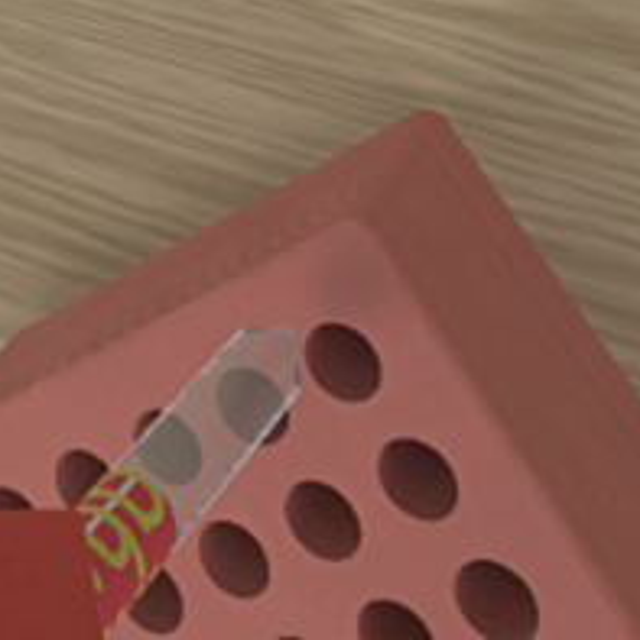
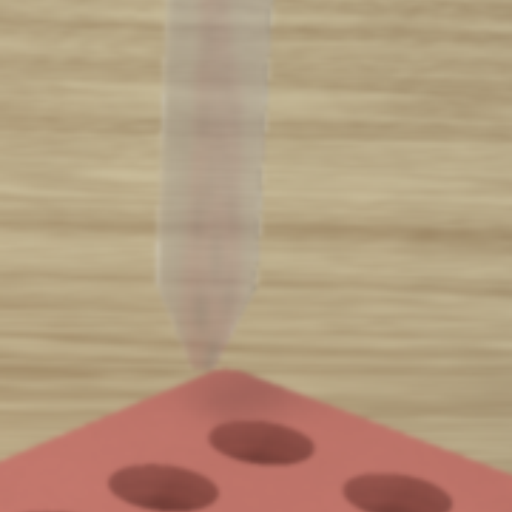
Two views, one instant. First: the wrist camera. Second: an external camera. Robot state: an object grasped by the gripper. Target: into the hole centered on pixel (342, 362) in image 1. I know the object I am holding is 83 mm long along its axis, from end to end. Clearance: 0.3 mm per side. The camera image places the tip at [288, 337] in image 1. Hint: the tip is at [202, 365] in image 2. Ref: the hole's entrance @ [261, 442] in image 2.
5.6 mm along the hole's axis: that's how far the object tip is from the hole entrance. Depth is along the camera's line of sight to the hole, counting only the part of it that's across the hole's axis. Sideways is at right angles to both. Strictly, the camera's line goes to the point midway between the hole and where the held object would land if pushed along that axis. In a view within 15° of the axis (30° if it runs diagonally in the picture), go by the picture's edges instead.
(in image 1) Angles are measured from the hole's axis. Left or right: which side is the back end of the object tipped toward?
Left
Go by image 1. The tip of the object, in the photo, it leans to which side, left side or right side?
right
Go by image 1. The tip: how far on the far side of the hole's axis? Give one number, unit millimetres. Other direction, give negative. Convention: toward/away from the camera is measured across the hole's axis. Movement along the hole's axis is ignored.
-1.5
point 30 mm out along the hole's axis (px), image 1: [264, 497]
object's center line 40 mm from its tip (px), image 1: [140, 511]
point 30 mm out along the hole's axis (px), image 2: [304, 119]
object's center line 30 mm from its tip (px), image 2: [217, 38]
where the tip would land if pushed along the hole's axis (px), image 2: [195, 423]
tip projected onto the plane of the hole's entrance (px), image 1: [302, 316]
